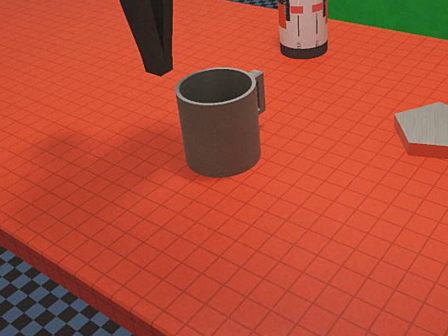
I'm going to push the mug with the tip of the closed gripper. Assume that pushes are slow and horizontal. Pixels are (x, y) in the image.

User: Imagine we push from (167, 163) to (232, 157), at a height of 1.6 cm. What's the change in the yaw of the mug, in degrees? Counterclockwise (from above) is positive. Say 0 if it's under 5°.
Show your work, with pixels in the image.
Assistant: In the image, it goes mostly right.
The center of mass is at (224, 123). Projected to the push's height, it's at (225, 138).
The push's line passes below the center of mass.
Pushing right, below the center of mass, turns it counterclockwise.
Answer: 51
